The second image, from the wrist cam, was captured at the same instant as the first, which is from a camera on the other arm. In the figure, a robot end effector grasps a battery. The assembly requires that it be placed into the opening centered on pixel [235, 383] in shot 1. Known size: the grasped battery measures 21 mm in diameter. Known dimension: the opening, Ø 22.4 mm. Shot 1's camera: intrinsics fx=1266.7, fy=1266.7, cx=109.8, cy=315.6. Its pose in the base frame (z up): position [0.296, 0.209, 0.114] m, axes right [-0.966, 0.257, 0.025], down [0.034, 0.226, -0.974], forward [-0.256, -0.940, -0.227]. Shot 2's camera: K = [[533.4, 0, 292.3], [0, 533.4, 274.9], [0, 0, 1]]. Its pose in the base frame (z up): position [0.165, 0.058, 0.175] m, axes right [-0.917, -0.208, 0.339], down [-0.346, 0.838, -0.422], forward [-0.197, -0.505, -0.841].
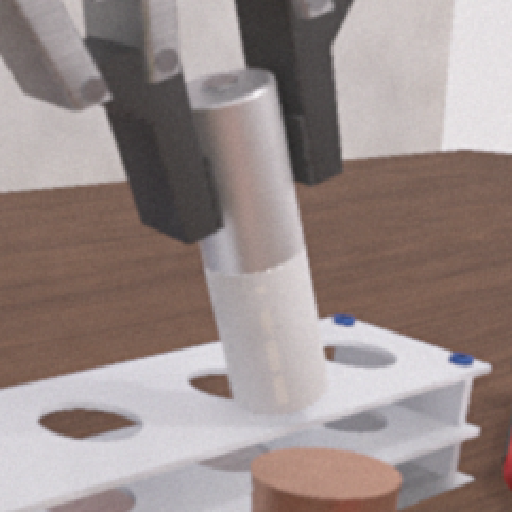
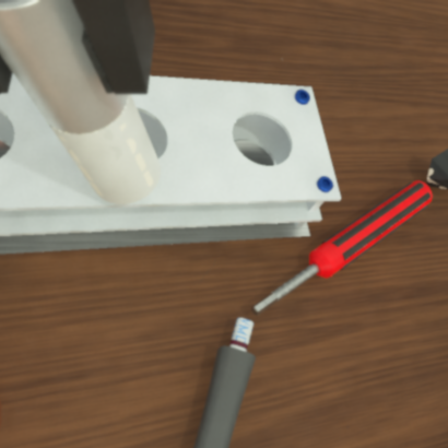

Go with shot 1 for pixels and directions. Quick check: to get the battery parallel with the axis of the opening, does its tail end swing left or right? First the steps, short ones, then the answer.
Leading end at (281, 389)
50 mm back along its center line: (239, 181)
If it were straight, that would be at (310, 163)
The difference has a component of 68.3 px left
At about 4.94 px/mm, that's 68.3 / 4.94 = 13.8 mm
Its tail end leans asin(13.8 / 50) = 16° that way, so its leading end points right
Final answer: Right

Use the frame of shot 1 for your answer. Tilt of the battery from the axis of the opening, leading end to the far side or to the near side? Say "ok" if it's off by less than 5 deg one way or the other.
Far side

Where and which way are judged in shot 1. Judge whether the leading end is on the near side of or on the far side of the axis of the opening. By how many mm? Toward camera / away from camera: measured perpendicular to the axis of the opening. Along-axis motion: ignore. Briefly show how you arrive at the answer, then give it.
Shot 1: leading end at (281, 389), opening at (235, 383)
Shot 2: leading end at (126, 174), opening at (132, 135)
Let g be the gap along the axis, d the offset away from shot 1's camera, and s the offset to the right in shot 1
s ≈ 10.3 mm
In shot 1 it looks -0.1 mm out along the axis: 0.94 g + 0.33 d - 0.01 s = -0.1
In shot 2 it looks 0.1 mm across the axis (right is positive): 0.59 d + 0.81 s = 0.1
Solving: g = 4.9 mm, d = -14.0 mm
Final answer: 14.0 mm to the near side

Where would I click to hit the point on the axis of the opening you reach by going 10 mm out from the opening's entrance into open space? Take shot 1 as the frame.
(239, 342)

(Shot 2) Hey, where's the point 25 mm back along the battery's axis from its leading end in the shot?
(97, 122)

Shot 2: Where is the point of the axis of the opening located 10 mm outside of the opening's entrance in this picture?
(135, 116)

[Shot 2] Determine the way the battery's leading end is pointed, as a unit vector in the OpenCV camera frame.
[0.00, 0.36, 0.93]

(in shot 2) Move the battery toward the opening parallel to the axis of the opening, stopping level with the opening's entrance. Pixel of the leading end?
(124, 182)

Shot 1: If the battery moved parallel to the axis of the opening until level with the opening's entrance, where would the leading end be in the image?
(278, 410)
